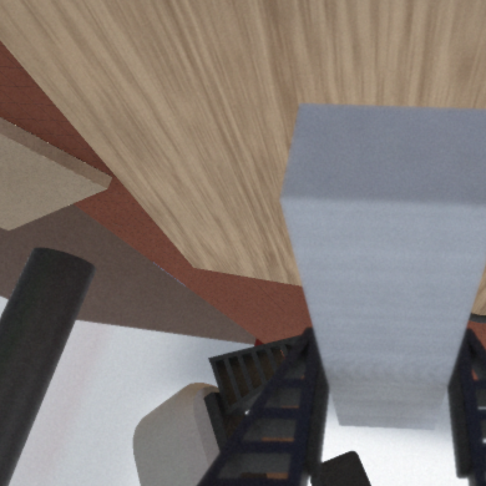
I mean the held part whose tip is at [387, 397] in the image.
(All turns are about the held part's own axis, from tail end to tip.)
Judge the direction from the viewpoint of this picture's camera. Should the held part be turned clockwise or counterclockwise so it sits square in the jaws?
counterclockwise
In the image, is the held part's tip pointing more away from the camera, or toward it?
away
